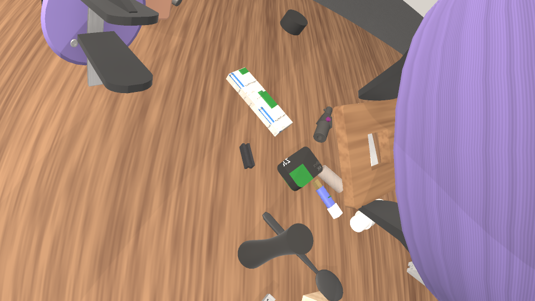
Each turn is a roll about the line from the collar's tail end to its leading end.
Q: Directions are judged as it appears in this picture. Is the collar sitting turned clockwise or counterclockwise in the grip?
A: Counterclockwise
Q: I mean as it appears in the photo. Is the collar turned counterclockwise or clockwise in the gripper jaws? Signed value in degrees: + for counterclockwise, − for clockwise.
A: 11
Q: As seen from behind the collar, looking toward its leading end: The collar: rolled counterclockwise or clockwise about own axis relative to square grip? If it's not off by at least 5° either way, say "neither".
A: Counterclockwise
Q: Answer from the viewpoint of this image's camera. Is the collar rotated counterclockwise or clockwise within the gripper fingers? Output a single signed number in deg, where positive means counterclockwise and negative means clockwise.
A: 11
